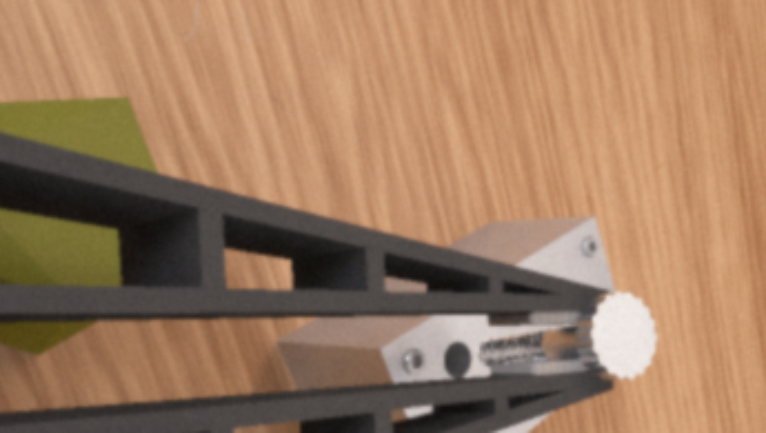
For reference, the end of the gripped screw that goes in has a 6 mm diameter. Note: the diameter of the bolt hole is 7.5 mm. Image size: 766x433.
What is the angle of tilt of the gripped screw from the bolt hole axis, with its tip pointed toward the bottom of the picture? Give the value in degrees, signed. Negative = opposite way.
6.4
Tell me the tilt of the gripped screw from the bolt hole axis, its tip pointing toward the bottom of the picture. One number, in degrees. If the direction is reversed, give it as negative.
6.4
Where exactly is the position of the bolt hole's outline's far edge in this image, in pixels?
(471, 360)
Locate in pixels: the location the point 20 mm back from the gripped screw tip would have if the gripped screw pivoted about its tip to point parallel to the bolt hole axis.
(565, 358)
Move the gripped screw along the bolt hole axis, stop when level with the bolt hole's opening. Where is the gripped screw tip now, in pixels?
(465, 351)
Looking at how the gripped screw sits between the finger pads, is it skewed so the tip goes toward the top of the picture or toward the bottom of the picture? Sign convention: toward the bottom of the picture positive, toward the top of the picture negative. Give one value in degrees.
3.6
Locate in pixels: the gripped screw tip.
(489, 353)
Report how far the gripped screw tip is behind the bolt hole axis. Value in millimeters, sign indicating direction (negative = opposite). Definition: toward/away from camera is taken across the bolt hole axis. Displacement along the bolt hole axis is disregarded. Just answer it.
2.0
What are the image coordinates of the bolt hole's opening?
(457, 359)
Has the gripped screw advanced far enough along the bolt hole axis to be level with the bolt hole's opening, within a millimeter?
No
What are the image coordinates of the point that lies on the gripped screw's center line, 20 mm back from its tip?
(550, 345)
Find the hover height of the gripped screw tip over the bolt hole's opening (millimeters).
6.8
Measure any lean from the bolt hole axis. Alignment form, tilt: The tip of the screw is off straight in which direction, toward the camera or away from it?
The tip is off straight by 11.0° away from the camera.
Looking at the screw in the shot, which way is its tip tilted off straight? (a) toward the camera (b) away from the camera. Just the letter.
b
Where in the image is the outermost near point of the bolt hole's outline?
(443, 358)
